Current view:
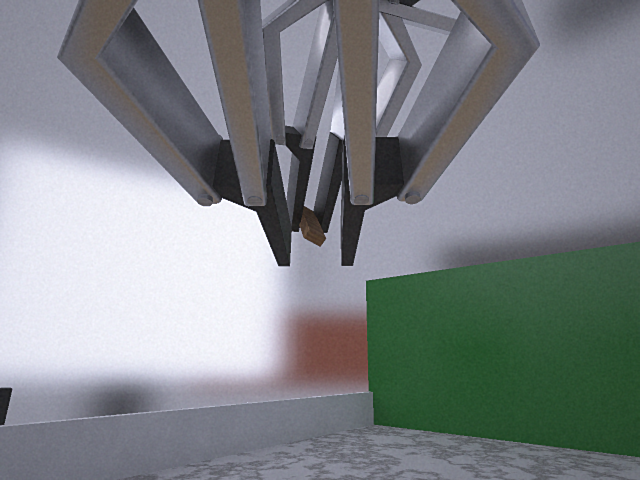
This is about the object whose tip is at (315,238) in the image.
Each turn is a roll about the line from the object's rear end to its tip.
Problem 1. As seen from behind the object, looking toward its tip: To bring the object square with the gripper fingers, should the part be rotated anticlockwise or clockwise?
Clockwise

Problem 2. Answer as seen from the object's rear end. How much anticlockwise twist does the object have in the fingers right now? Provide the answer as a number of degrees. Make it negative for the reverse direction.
24

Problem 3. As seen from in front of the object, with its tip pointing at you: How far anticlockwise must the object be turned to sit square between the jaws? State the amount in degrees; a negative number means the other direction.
24

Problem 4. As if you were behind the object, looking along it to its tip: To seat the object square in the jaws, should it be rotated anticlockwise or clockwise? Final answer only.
Clockwise
